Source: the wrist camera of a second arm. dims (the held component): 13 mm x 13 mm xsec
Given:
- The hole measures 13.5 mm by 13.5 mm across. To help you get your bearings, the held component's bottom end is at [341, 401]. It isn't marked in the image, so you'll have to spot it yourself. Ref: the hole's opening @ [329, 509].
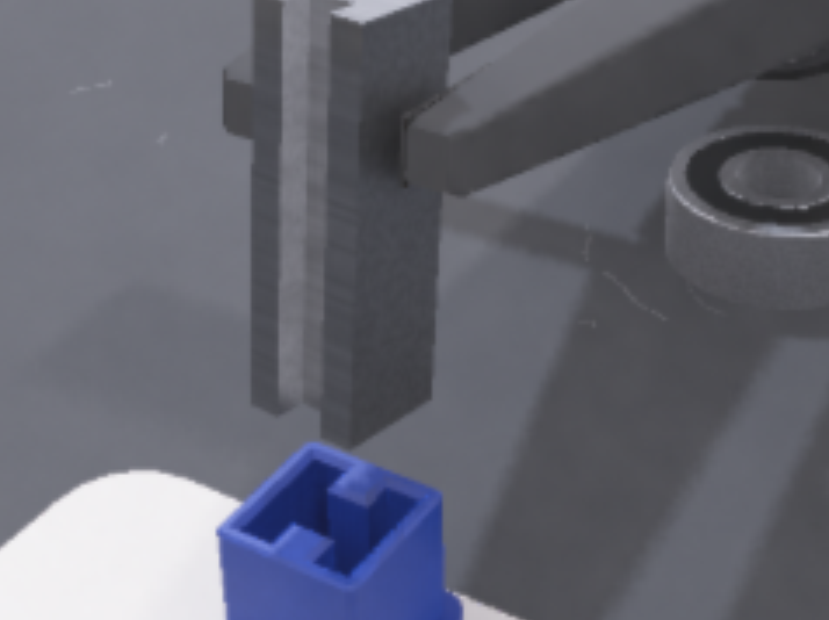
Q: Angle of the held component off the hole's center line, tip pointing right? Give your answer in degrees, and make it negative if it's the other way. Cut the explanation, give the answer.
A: -4.3
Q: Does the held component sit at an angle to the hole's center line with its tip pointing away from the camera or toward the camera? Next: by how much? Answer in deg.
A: Toward, 5.9°
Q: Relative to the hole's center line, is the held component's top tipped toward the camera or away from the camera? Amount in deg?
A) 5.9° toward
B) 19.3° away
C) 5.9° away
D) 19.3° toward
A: C
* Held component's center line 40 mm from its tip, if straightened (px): [320, 47]
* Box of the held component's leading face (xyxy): [253, 360, 428, 446]
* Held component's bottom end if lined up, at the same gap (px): [324, 419]
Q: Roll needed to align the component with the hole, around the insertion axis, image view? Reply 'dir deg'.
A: ccw 5.8
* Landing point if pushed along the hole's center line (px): [346, 491]
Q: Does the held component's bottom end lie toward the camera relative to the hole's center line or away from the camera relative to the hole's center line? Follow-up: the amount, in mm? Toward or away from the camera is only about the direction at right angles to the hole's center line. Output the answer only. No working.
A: Away, 2.8 mm
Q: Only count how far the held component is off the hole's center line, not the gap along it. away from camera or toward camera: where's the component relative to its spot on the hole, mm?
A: away from camera, 2.8 mm
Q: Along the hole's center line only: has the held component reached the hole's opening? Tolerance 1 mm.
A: No
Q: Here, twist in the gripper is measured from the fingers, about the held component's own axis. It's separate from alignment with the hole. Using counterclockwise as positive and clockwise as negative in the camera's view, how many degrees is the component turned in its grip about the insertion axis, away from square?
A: -8.0°
